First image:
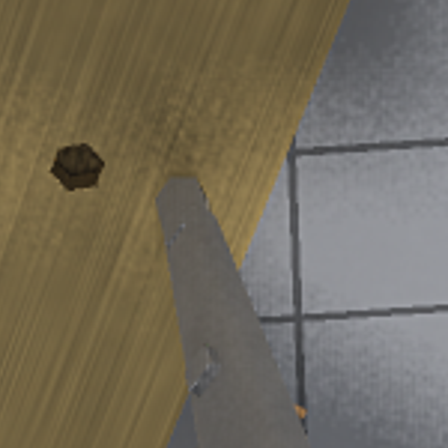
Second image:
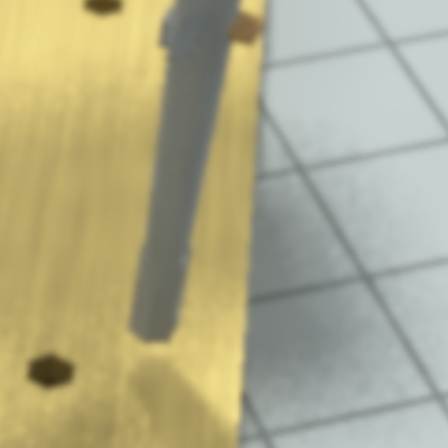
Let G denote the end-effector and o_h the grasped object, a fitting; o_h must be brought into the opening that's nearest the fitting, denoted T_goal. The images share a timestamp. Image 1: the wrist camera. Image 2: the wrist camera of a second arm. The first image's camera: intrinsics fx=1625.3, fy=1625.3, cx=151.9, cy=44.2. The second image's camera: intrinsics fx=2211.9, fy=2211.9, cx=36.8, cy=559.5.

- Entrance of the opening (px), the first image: (77, 168)
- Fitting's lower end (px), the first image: (181, 198)
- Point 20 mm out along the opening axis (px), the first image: (72, 255)
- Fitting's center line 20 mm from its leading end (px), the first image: (207, 290)
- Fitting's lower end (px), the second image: (152, 329)
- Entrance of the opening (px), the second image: (50, 370)
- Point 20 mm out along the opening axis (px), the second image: (52, 226)
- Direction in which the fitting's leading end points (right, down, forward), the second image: [-0.09, 0.67, 0.73]
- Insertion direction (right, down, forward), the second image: [-0.01, 0.66, 0.75]
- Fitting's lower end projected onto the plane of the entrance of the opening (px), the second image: (150, 363)
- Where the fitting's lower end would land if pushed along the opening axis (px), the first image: (179, 178)
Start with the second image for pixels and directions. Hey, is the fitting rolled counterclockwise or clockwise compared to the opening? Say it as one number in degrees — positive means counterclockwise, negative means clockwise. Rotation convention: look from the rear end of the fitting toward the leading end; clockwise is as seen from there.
-14
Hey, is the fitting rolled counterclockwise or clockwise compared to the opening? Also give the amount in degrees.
Clockwise, 14 degrees
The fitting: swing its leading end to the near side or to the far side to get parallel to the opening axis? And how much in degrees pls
Far side, 1 degree
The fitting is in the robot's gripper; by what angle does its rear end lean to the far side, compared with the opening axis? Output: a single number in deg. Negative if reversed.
1
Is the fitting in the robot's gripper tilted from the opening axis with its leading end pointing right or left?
Left
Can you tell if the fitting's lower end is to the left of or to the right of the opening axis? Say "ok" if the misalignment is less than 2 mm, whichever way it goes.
Right
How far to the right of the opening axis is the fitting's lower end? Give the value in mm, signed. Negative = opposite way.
10.7
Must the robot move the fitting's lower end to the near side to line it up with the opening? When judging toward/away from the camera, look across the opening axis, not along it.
Yes
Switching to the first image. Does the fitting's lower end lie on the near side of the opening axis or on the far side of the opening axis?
Far side
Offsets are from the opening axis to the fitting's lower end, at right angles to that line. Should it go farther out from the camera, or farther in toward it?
Farther in toward the camera, 1.4 mm.
